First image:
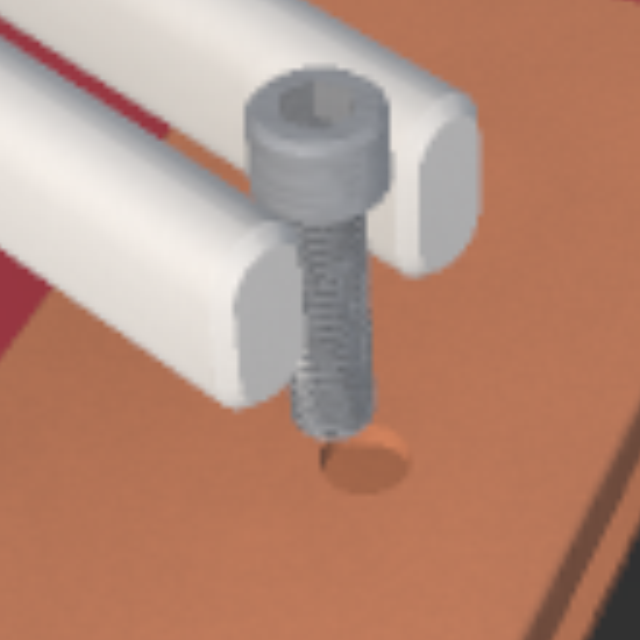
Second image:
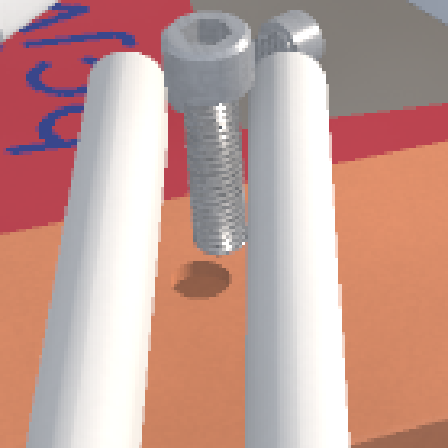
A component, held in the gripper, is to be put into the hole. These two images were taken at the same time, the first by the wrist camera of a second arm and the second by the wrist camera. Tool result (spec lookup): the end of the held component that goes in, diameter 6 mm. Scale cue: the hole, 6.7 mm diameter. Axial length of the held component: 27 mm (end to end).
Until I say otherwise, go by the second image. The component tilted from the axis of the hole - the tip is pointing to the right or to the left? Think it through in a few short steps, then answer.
Tip at (220, 239)
20 mm back along its center line: (209, 87)
If it were straight, that would be at (218, 82)
The difference has a component of 8.5 px to the left
At about 9.62 px/mm, that's 8.5 / 9.62 = 0.9 mm
Its top leans asin(0.9 / 20) = 3° that way, so its tip points to the right
Final answer: Right
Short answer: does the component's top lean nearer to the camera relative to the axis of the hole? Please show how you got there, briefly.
If it were straight, the component would be seen about 54° from end-on
It's seen about 51° from end-on
Its top leans 54 - 51 = 3° nearer to the camera, so its tip points further from the camera
Final answer: Yes
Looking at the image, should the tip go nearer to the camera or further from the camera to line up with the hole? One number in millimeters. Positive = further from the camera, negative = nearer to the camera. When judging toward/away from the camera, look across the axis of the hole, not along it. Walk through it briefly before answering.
The second image: tip at (220, 239), hole at (200, 279)
The first image: tip at (332, 413), hole at (365, 459)
Let g be the gap along the axis, d the offset away from the second image's camera, and s the offset to the right in the second image
s ≈ 2.2 mm
In the second image it looks 4.2 mm out along the axis: 0.79 g + 0.61 d = 4.2
In the first image it looks 3.3 mm out along the axis: 0.67 g - 0.51 d - 0.54 s = 3.3
Solving: g = 6.0 mm, d = -0.9 mm
Final answer: 0.9
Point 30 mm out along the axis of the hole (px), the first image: (353, 143)
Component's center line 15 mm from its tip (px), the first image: (324, 247)
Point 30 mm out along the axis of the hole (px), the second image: (196, 45)
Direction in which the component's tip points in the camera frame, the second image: [0.04, 0.87, 0.48]
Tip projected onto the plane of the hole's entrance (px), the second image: (220, 283)
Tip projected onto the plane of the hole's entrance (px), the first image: (335, 471)
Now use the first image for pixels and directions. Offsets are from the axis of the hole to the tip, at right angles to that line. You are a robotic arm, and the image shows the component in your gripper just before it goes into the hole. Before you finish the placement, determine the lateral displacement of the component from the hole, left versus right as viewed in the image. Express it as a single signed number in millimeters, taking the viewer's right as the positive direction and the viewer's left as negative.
-2.2 mm
